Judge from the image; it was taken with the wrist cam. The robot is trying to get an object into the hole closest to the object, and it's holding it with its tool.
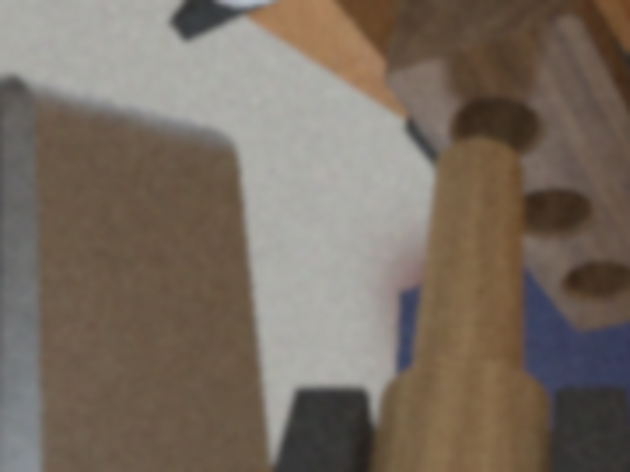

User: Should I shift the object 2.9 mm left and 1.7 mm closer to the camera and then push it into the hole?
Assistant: No. That move goes the wrong way. Swing the object's tail end 6° farther from the camera, pivoting on its tip. Move the object 2.9 mm right and 1.7 mm closer to the camera. Then slide it straight in.
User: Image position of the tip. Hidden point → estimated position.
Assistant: [479, 164]
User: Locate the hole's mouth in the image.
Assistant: [496, 130]
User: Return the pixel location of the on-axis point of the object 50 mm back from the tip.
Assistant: [465, 412]
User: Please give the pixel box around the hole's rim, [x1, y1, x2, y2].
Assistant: [453, 100, 539, 158]
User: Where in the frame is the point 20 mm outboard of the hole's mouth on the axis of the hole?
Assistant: [493, 216]
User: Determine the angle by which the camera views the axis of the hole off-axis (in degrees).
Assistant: 48°
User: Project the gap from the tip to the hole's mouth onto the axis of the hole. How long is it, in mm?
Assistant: 7.0 mm
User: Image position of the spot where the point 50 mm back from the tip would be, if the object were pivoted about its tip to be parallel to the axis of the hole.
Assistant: [464, 431]
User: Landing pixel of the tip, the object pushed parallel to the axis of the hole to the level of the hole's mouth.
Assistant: [481, 135]
